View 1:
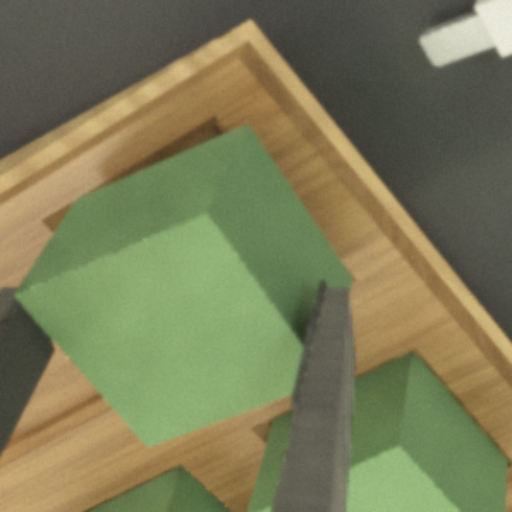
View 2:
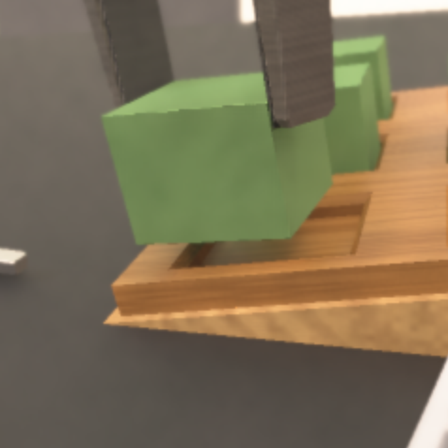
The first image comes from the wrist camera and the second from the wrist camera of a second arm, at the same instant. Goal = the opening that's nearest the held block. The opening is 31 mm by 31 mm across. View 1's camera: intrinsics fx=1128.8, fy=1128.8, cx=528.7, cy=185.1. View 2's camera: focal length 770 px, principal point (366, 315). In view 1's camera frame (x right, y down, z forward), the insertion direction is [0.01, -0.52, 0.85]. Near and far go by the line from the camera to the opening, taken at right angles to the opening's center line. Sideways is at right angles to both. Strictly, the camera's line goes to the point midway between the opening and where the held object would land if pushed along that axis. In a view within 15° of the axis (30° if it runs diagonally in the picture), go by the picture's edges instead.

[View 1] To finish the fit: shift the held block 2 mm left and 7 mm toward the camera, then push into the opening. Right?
No. That move goes the wrong way. Turn the held block 7 degrees counterclockwise, as seen from its tail end. Shift the held block 2 mm left and 7 mm away from the camera. Then slide it straight in.
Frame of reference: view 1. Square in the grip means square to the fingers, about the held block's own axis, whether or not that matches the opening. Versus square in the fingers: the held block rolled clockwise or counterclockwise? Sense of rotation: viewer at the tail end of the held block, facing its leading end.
counterclockwise
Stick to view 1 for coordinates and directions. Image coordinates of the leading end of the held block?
(217, 239)
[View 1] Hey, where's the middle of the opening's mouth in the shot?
(201, 250)
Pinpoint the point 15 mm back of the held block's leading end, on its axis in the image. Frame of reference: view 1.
(191, 300)
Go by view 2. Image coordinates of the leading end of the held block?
(241, 212)
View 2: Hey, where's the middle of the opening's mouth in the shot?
(278, 227)
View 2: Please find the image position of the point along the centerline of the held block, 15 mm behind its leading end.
(225, 136)
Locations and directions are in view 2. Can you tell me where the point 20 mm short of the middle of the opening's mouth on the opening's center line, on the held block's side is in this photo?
(260, 127)
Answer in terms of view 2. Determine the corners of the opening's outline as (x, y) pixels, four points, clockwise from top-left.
(223, 208), (363, 195), (346, 251), (180, 265)
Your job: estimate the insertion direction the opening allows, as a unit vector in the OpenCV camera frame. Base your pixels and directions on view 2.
[0.12, 0.89, 0.45]
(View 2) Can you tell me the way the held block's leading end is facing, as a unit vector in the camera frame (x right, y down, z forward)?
[0.12, 0.89, 0.45]
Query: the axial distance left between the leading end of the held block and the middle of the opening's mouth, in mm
4
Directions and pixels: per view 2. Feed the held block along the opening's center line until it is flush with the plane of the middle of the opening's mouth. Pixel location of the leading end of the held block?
(245, 234)
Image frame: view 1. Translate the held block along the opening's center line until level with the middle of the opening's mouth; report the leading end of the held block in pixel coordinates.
(224, 223)
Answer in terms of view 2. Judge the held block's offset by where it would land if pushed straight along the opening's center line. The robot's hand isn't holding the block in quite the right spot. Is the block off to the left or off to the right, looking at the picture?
It's off to the left.
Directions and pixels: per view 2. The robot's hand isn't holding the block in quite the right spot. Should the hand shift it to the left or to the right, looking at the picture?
It should shift it to the right.
